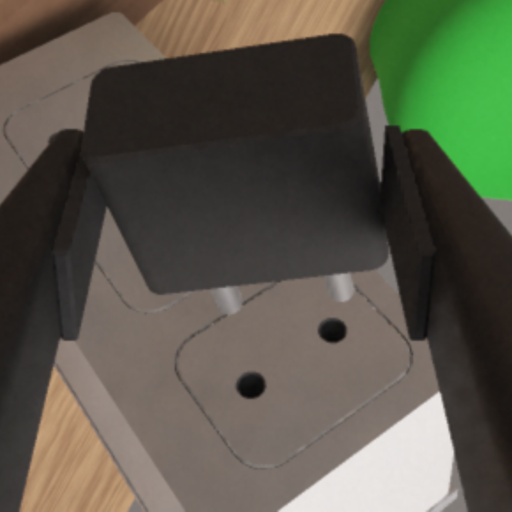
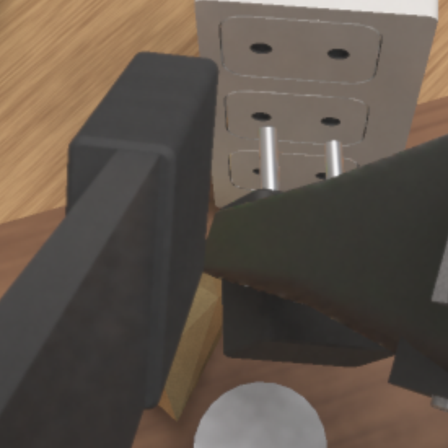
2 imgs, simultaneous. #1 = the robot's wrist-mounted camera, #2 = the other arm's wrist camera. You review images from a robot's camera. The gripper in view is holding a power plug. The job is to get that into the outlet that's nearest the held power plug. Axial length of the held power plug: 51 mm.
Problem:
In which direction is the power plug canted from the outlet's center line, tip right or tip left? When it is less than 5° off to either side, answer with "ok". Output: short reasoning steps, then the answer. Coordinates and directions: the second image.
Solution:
Tip at (300, 135)
50 mm back along its center line: (313, 349)
If it were straight, that would be at (285, 346)
The difference has a component of 28.2 px right
At about 4.62 px/mm, that's 28.2 / 4.62 = 6.1 mm
Its back end leans asin(6.1 / 50) = 7° that way, so its tip points left
=> Left
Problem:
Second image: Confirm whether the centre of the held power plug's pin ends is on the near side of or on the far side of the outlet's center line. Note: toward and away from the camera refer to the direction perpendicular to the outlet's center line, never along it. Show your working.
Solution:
The second image: tip at (300, 135), outlet at (299, 51)
The first image: tip at (285, 298), outlet at (292, 357)
Let g be the gap along the axis, d the offset away from the second image's camera, and s the offset to the right in the second image
s ≈ 1.8 mm
In the second image it looks 19.6 mm out along the axis: 0.88 g + 0.47 d = 19.6
In the first image it looks -0.3 mm across the axis (right is positive): -0.53 d - 0.85 s = -0.3
Solving: g = 23.5 mm, d = -2.3 mm
=> Near side
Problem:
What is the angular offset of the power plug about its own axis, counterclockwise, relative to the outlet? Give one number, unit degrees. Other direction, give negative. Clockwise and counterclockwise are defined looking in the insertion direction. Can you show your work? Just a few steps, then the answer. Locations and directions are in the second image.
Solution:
Across its tip, its midline runs from (260, 126) to (339, 144)
Matched to the outlet, that would run from (251, 137) to (350, 133)
So it's rolled about 35° clockwise
=> -35
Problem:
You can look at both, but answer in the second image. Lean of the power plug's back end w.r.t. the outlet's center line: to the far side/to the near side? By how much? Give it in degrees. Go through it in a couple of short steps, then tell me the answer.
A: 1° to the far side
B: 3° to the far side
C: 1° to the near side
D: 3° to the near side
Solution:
Tip at (300, 135)
50 mm back along its center line: (313, 349)
If it were straight, that would be at (285, 346)
The difference has a component of 2.6 px to the far side
At about 1.17 px/mm, that's 2.6 / 1.17 = 2.2 mm
Its back end leans asin(2.2 / 50) = 3° that way, so its tip points to the near side
=> B
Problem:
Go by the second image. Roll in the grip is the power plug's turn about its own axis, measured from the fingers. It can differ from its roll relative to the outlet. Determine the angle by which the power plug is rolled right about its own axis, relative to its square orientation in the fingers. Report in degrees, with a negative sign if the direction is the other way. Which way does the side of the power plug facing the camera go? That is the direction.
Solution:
0
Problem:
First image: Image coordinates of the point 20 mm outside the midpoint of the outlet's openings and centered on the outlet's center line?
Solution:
(287, 295)
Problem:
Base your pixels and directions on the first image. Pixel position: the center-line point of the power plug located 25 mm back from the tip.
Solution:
(257, 210)
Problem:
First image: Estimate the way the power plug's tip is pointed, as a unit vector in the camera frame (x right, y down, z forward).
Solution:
[0.20, 0.70, 0.69]
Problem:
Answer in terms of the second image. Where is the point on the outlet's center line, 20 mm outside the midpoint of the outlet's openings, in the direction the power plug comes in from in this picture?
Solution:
(294, 125)
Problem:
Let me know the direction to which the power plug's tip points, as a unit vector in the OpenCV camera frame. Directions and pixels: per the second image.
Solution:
[-0.07, -0.91, 0.41]
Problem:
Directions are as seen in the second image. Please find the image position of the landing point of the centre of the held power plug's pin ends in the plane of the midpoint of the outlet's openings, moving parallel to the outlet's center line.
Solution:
(307, 47)
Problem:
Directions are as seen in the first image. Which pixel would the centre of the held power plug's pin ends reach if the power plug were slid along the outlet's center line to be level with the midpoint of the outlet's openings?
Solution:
(292, 371)
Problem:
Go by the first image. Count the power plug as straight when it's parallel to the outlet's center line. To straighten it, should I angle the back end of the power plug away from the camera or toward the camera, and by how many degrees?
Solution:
Away from the camera, 2 degrees
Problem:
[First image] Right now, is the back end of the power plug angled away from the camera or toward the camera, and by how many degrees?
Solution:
Toward the camera, 2 degrees
